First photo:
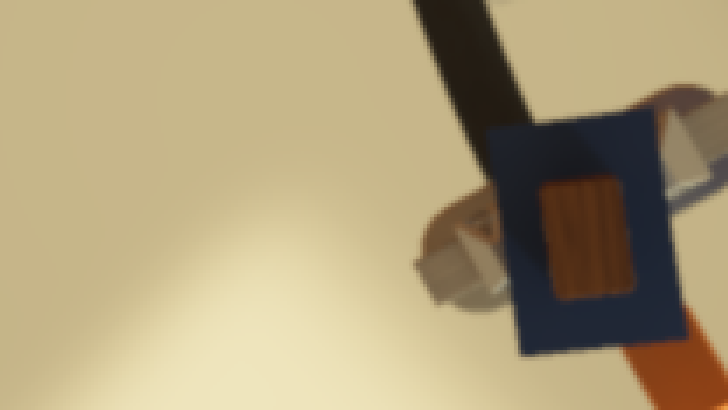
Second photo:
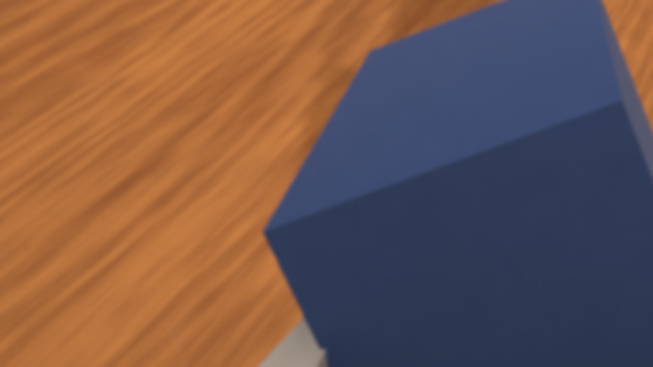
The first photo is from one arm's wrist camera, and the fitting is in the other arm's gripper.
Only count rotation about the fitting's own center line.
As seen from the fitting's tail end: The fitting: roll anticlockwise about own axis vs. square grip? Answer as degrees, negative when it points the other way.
+21

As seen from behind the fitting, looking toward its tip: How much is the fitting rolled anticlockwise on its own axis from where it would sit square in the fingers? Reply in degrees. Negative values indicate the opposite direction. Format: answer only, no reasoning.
+21

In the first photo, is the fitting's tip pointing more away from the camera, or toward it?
Toward

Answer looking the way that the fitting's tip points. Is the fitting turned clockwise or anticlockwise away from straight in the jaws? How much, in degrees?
21 degrees anticlockwise
